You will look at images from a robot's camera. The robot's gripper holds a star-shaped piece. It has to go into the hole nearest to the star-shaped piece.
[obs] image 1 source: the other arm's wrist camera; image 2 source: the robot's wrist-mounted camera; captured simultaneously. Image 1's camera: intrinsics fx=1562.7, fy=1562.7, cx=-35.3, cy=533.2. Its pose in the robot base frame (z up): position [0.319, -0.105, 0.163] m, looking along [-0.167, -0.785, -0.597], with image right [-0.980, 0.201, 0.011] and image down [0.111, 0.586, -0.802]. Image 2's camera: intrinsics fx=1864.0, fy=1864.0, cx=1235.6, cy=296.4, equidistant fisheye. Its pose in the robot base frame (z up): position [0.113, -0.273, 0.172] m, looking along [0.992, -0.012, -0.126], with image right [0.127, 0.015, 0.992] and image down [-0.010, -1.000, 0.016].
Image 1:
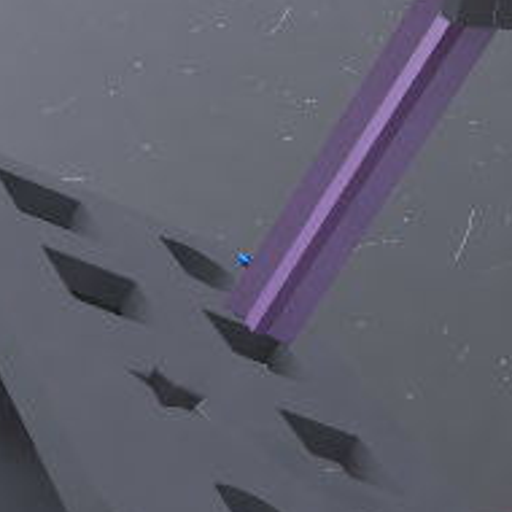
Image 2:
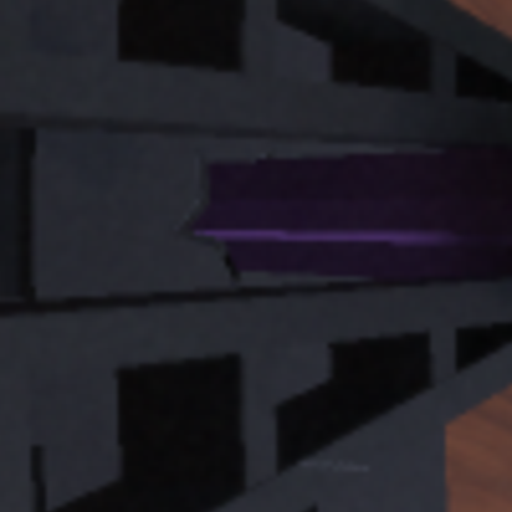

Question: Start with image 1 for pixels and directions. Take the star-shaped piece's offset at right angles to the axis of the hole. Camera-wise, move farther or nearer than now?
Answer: Nearer
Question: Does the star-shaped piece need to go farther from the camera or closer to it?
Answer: Closer to the camera, by 3 mm.
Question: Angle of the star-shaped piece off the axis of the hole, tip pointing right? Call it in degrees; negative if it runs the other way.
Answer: 0.0
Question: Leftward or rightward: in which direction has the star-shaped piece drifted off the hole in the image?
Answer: Rightward
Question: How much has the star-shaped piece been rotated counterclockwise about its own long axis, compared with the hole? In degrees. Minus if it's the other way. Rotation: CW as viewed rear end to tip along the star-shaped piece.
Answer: 0.0
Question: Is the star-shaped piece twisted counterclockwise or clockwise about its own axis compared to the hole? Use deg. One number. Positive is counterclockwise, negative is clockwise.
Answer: 0.0
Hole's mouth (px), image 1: (172, 391)
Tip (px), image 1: (258, 324)
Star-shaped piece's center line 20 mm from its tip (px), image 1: (346, 186)
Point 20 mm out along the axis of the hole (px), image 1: (255, 259)
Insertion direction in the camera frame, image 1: [-0.45, 0.77, 0.45]
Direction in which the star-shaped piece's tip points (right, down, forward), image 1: [-0.45, 0.77, 0.45]
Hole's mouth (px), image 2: (234, 211)
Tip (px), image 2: (236, 211)
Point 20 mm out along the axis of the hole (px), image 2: (329, 210)
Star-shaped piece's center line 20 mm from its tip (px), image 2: (340, 210)
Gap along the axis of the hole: 12 mm
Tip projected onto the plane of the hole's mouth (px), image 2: (182, 211)
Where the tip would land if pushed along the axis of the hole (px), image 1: (207, 403)
